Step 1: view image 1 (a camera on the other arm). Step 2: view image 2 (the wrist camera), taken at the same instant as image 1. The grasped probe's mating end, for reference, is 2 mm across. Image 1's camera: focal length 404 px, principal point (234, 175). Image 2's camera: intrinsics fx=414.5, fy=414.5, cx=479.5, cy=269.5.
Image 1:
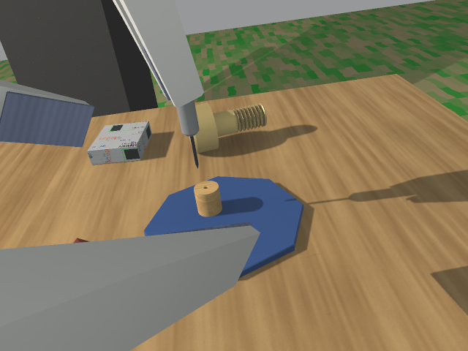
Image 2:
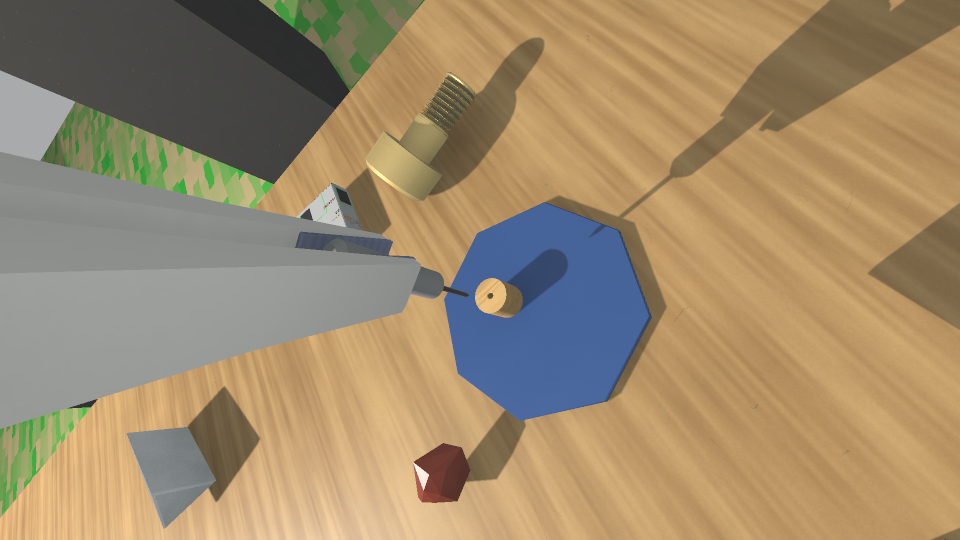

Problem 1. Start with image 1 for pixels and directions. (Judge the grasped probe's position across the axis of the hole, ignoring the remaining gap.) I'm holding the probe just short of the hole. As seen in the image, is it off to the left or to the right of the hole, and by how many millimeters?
To the left, 2.8 mm
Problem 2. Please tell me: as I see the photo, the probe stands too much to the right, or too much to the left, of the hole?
Too much to the left
